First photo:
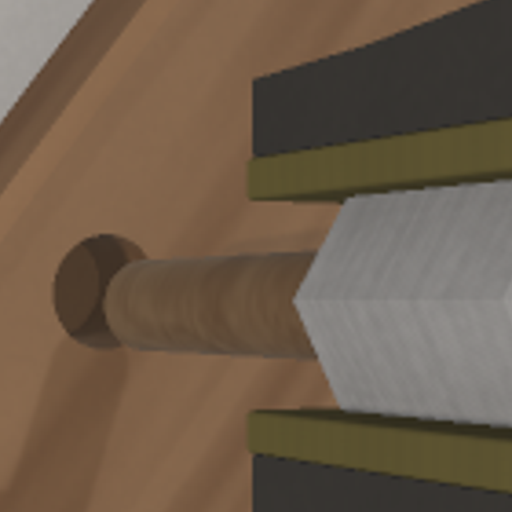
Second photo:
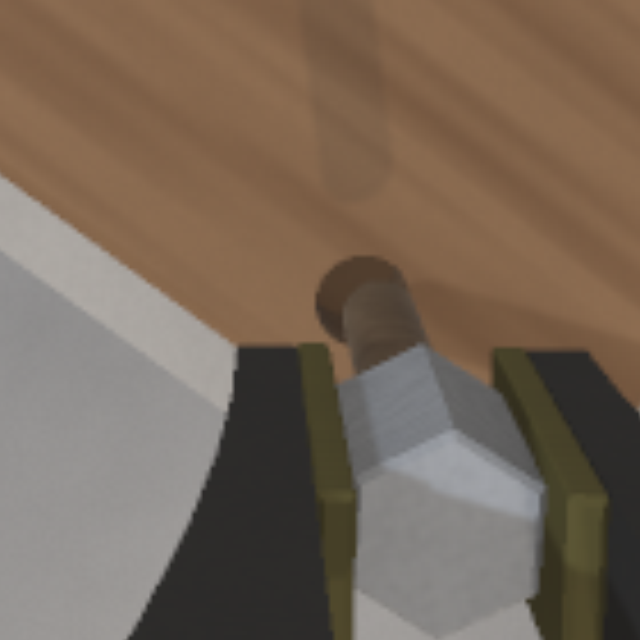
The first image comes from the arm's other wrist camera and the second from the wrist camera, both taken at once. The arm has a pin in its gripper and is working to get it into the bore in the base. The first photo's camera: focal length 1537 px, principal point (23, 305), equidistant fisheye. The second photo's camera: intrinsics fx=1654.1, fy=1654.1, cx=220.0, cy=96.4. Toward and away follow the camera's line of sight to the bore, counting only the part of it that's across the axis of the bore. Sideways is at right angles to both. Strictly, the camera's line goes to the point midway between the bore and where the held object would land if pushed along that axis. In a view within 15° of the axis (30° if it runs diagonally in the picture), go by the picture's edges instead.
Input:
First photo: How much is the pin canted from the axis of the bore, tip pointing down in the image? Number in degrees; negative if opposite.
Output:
4

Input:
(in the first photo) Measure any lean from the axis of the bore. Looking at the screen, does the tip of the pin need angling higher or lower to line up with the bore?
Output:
Higher

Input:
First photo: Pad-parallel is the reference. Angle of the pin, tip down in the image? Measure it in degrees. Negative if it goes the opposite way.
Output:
0

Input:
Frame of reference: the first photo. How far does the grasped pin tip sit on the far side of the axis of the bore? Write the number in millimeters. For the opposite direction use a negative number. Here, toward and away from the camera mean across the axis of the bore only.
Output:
0

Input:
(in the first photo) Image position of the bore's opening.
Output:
(106, 292)

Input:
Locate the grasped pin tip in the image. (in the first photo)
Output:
(145, 305)

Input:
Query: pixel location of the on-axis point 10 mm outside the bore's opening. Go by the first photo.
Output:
(168, 300)

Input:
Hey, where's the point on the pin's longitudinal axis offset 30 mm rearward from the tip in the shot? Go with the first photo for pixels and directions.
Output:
(404, 305)

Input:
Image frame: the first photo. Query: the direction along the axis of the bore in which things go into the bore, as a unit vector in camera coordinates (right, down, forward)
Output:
[-0.37, -0.06, 0.93]

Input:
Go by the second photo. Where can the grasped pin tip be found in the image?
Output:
(379, 316)

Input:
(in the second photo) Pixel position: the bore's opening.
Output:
(363, 301)

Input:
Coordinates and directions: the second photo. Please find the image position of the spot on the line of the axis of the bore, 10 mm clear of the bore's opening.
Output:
(379, 336)

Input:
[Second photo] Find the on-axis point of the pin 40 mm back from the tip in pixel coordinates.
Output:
(434, 498)

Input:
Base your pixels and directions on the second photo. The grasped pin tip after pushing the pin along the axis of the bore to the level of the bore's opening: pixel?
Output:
(370, 297)

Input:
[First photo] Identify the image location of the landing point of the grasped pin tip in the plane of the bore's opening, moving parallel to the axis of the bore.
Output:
(110, 300)

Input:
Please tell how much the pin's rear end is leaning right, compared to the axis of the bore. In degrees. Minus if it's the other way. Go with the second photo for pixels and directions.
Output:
-3
